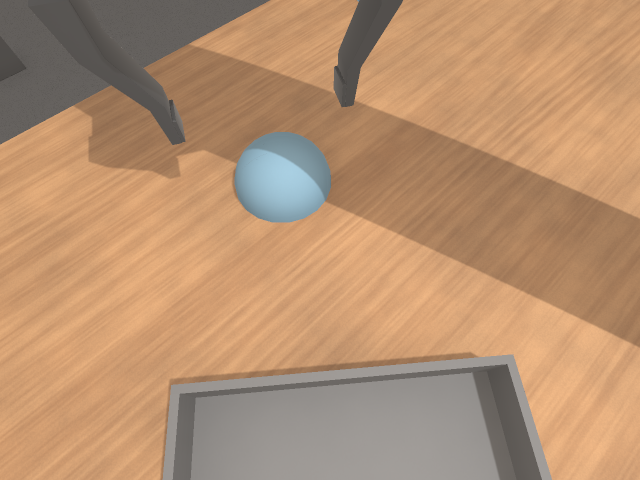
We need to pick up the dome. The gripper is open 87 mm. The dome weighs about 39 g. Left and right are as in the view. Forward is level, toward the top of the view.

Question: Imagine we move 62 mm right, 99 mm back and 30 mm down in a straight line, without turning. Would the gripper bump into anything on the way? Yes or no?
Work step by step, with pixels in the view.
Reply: Path of the gripper's tip: (262, 114) to (380, 304)
Height above the table: 49 mm to 18 mm
Nothing is in the way.
Answer: No
